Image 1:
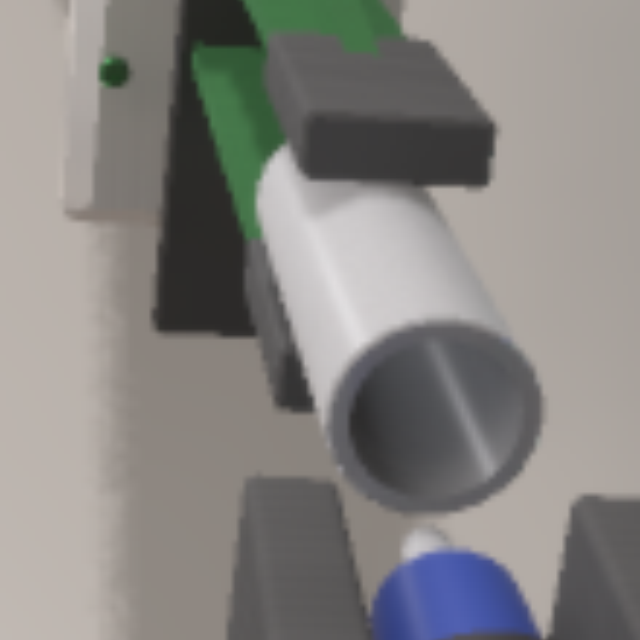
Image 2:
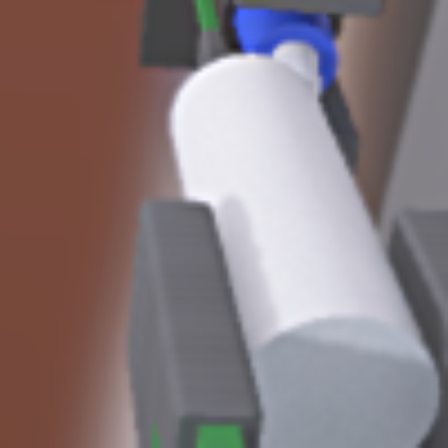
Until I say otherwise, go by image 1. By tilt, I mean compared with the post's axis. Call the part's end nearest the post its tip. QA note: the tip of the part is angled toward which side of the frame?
Right

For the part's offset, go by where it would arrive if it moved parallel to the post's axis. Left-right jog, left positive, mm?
4 mm

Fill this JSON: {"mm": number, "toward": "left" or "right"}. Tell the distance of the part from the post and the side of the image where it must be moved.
{"mm": 4, "toward": "left"}

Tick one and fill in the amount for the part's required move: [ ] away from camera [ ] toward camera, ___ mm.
Away from camera, 7 mm

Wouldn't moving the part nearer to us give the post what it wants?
No

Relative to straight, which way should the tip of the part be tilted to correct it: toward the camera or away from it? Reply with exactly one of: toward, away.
away

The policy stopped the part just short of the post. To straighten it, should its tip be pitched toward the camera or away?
Its tip should be pitched away from the camera.

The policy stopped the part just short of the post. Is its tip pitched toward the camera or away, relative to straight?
Its tip is pitched toward the camera.
